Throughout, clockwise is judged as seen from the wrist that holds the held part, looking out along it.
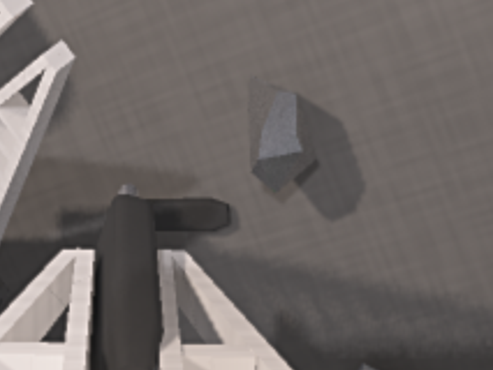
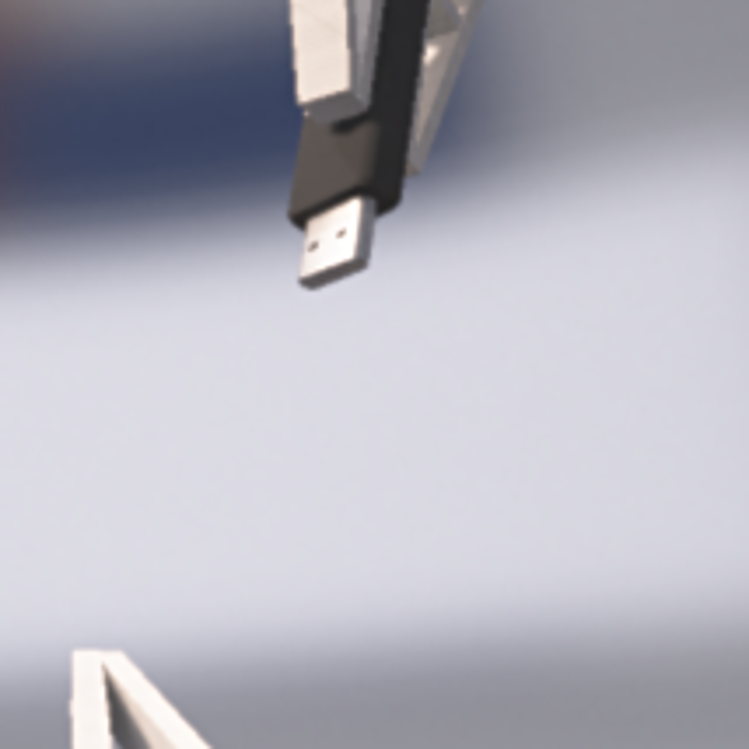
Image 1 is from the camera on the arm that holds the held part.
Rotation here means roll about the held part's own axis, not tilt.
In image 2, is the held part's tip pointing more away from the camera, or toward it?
toward
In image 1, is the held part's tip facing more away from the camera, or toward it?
away
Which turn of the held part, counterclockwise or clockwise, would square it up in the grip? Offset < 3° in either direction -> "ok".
counterclockwise
